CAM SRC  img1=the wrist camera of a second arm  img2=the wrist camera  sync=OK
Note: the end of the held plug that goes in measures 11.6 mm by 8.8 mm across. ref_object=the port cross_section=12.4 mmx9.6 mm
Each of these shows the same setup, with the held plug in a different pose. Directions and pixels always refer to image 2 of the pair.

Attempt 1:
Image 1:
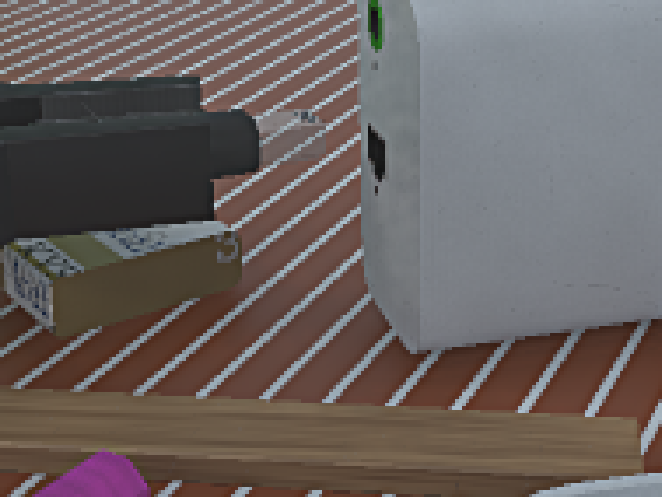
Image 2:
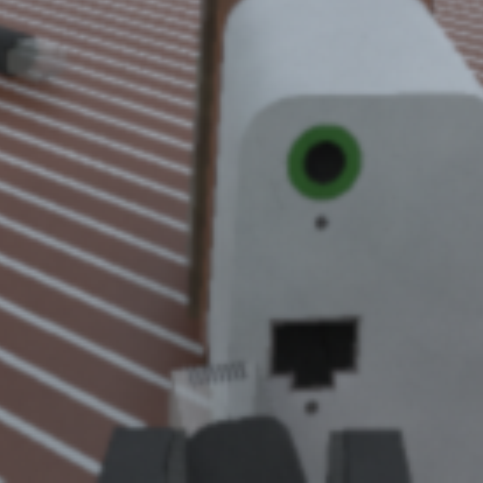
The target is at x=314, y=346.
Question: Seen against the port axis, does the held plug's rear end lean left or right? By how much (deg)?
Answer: Right, 8°
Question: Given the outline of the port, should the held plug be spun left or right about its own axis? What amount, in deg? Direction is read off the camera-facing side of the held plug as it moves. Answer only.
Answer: 0°

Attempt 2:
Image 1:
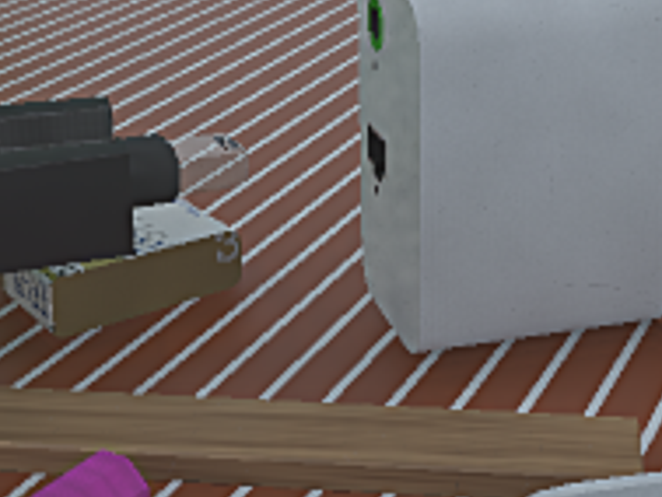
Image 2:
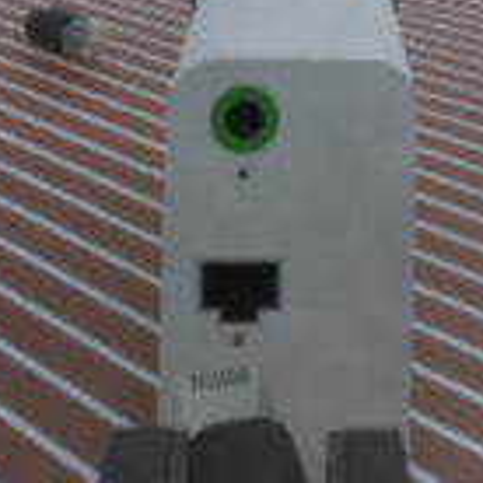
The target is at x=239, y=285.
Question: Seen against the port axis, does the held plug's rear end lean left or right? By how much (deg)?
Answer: Right, 13°
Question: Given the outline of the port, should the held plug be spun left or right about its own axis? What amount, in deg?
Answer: Left, 2°
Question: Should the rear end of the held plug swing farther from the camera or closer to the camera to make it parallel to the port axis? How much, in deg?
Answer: Farther, 3°

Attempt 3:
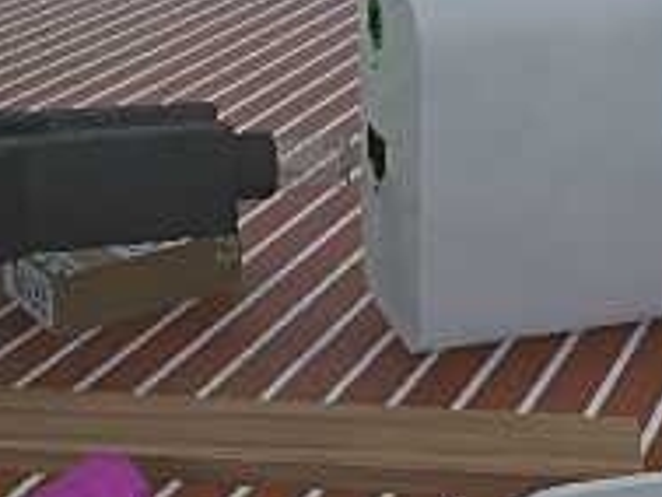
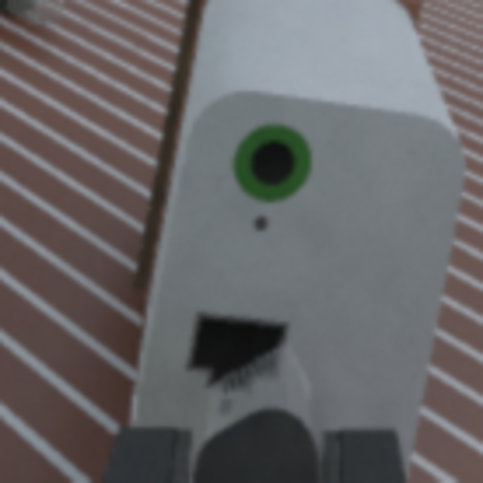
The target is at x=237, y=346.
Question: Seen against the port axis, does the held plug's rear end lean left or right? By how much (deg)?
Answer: Left, 2°
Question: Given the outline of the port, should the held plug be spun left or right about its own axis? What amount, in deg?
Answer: Right, 38°
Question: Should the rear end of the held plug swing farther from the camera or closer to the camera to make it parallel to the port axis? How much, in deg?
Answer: Farther, 2°

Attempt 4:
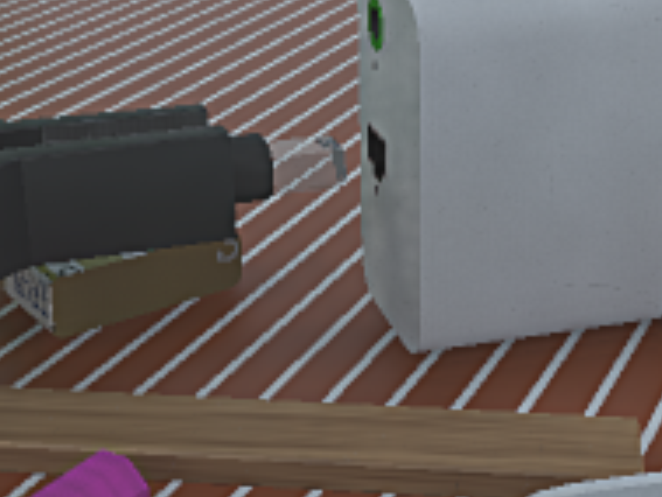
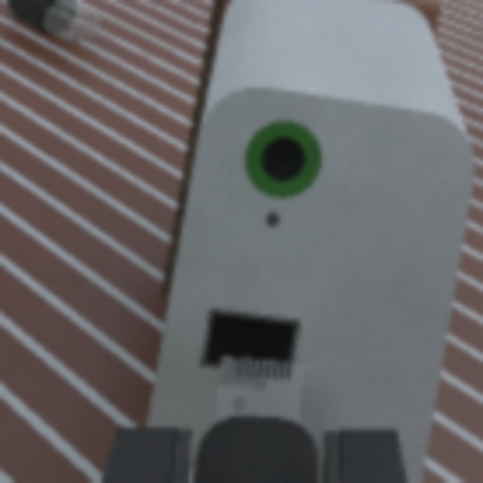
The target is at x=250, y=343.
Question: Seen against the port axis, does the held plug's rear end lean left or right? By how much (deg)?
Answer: 0°
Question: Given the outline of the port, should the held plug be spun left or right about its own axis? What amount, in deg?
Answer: Right, 3°
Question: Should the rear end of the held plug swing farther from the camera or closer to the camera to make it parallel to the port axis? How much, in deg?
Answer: 0°
